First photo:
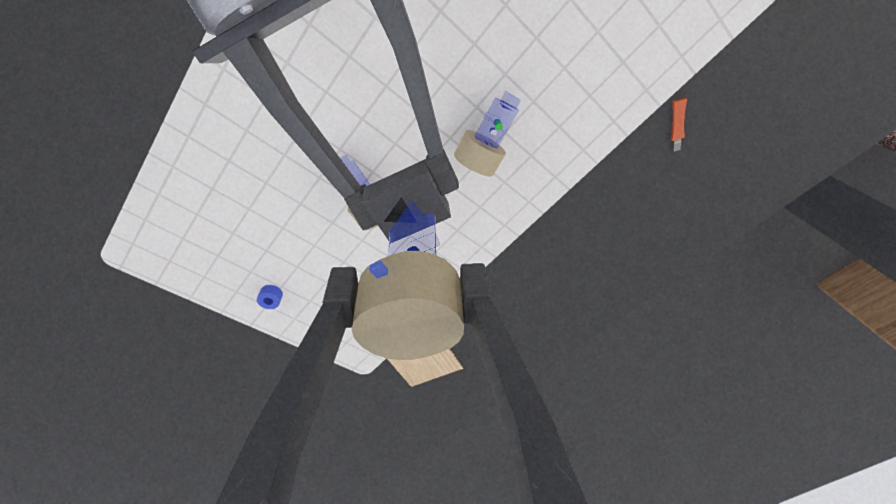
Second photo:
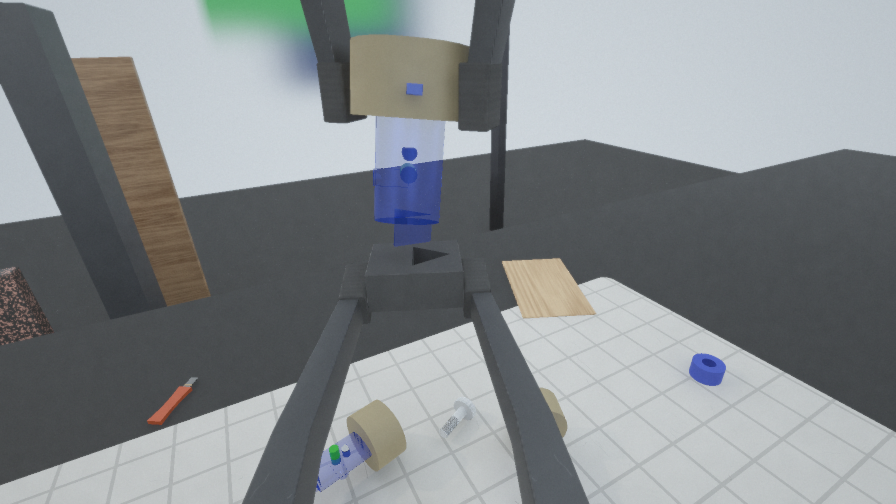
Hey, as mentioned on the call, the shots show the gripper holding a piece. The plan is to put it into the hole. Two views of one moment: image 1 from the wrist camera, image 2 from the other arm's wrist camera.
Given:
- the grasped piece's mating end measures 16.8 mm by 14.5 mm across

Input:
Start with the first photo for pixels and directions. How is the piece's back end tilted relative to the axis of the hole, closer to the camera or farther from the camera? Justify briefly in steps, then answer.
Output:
If it were straight, the piece would be seen about 31° from end-on
It's seen about 40° from end-on
Its back end leans 40 - 31 = 9° farther from the camera, so its leading end points closer to the camera
Answer: Farther

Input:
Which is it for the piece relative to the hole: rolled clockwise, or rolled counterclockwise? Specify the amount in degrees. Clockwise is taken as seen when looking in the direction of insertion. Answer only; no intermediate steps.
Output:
3 degrees counterclockwise

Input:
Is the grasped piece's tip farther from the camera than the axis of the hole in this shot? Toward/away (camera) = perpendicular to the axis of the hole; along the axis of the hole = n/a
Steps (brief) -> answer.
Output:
The first photo: leading end at x=412, y=214, hole at x=400, y=214
The second photo: leading end at x=406, y=241, hole at x=425, y=255
Let g be the gap along the axis, d the offset away from the first photo's camera, and s the offset to the right in the first photo
s ≈ 6.0 mm
In the first photo it looks 0.1 mm out along the axis: 0.52 g + 0.85 d - 0.02 s = 0.1
In the second photo it looks 6.0 mm out along the axis: 0.9 g + 0.37 d + 0.21 s = 6.0
Solving: g = 6.9 mm, d = -4.0 mm
Answer: No

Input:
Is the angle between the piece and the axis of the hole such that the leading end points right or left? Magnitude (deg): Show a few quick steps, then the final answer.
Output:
Leading end at x=412, y=214
50 mm back along its center line: x=409, y=292
If it were straight, that would be at x=414, y=279
The difference has a component of 4.6 px left
At about 2.46 px/mm, that's 4.6 / 2.46 = 1.9 mm
Its back end leans asin(1.9 / 50) = 2° that way, so its leading end points right
Answer: 2 degrees right

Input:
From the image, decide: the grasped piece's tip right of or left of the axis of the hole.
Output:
Right

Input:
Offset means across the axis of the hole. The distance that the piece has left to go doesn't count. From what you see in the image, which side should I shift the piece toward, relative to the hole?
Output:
The left

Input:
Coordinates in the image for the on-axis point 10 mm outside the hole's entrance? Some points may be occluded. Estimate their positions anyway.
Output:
x=400, y=224

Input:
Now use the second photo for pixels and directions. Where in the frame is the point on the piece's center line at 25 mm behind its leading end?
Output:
x=408, y=177

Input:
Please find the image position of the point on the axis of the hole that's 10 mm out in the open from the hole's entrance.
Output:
x=423, y=232

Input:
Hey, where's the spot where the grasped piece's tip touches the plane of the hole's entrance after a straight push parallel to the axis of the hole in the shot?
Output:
x=407, y=256

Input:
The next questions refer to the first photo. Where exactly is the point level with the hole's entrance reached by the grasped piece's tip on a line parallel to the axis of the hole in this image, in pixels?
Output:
x=412, y=207
